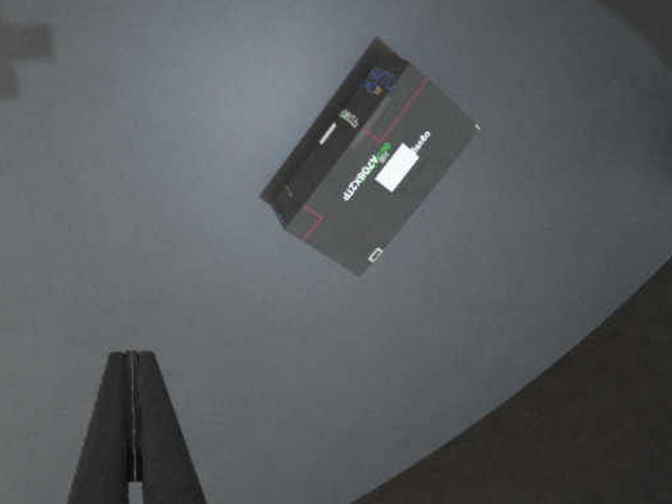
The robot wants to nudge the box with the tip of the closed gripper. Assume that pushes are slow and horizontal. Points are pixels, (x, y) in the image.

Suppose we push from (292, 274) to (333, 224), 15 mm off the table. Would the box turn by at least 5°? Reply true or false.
false
